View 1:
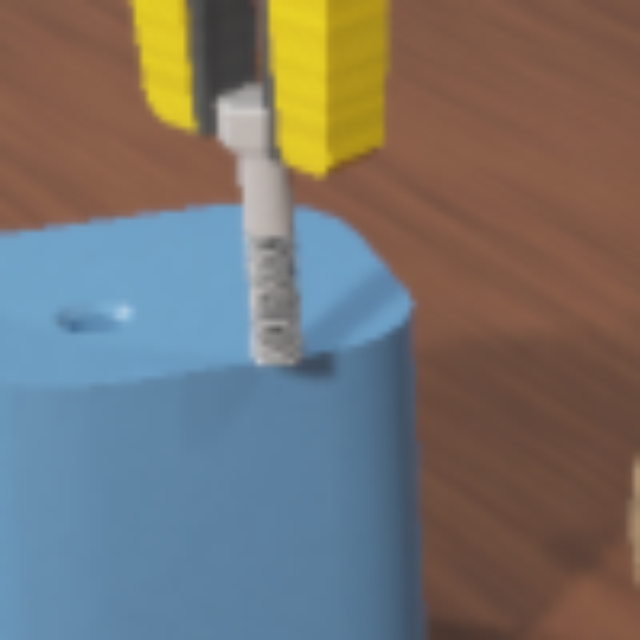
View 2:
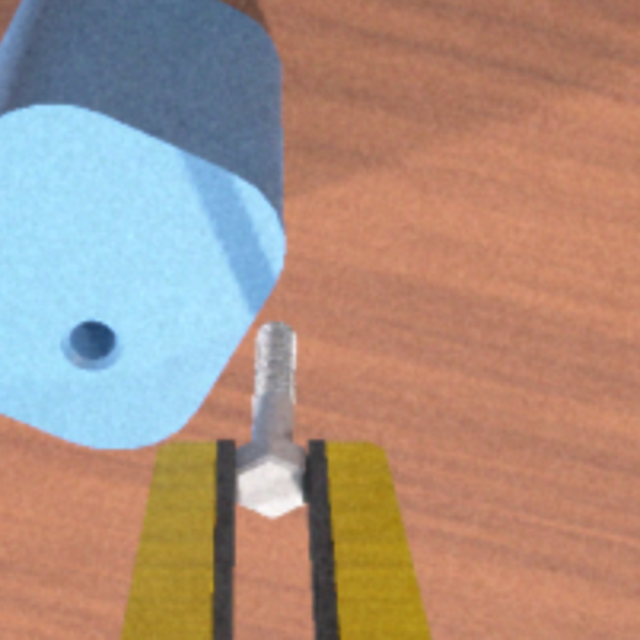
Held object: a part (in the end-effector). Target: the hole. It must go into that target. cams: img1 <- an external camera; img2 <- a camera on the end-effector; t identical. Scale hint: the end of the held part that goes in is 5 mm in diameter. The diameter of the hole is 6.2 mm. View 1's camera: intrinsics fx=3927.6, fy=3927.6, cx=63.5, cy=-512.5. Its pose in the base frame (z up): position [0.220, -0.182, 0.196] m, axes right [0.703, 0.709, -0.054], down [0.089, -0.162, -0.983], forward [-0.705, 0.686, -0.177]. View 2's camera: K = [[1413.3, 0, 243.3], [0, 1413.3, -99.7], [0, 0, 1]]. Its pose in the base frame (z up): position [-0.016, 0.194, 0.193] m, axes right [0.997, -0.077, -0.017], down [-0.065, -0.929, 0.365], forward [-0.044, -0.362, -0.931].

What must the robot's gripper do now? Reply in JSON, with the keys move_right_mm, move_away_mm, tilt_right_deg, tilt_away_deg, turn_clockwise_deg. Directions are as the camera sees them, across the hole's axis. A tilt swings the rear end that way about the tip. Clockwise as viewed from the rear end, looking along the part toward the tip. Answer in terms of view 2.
{"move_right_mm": -23.3, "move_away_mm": 5.0, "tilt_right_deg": 2, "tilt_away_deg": 0, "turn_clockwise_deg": 0}
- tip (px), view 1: [278, 356]
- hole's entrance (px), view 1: [94, 317]
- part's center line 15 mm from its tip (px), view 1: [268, 206]
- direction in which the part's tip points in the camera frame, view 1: [0.07, 0.99, 0.15]
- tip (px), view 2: [276, 336]
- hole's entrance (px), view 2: [92, 345]
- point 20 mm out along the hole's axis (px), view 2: [71, 459]
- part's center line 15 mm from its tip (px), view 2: [273, 420]
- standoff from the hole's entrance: 1.6 mm
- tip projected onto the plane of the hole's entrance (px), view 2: [276, 328]
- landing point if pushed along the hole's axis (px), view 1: [279, 372]
